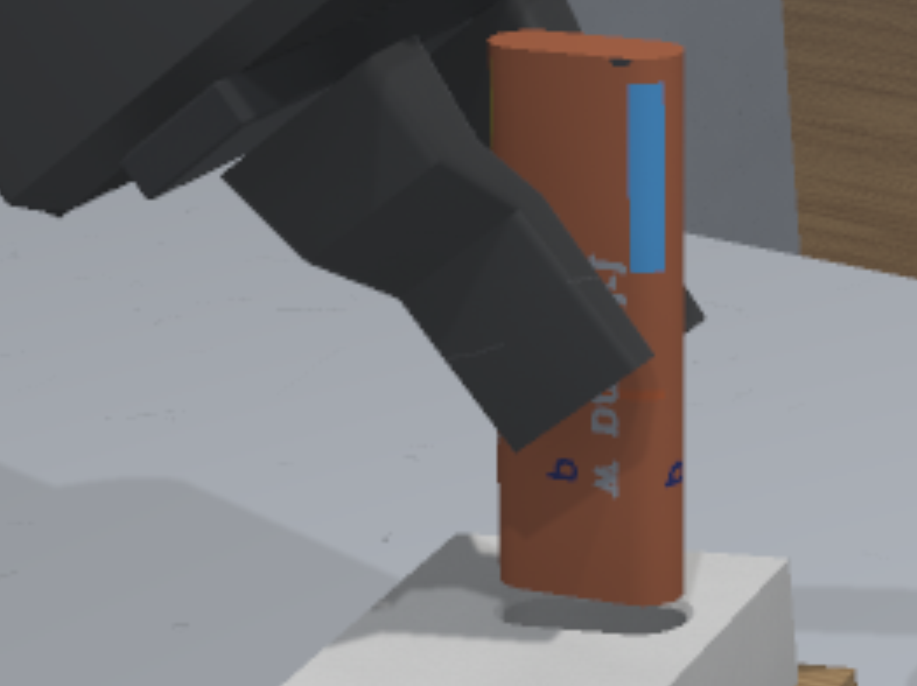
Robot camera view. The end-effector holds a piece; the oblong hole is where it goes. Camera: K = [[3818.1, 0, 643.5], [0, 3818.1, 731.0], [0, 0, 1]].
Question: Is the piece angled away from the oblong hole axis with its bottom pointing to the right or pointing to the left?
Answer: left

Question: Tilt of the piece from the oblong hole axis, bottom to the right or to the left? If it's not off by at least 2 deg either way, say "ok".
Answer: left

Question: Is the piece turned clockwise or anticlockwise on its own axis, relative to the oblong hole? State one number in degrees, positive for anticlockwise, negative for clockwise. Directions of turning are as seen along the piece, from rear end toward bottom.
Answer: 0

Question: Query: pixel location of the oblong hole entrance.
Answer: x=593, y=611

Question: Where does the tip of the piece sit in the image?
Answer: x=591, y=584

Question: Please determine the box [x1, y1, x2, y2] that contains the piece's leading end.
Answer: [500, 562, 684, 606]

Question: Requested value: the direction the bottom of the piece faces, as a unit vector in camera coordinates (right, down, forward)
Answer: [0.01, 0.92, 0.39]

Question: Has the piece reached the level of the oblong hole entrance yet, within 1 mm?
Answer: no

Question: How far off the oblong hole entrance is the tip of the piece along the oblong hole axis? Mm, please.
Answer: 4.3 mm

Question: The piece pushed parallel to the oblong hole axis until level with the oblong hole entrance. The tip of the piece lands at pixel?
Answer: x=594, y=614

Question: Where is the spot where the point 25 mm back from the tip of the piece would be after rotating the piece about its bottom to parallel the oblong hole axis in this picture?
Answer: x=573, y=402

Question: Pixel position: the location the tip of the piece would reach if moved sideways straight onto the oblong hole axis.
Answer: x=590, y=580

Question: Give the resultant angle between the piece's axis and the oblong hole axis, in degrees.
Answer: 5
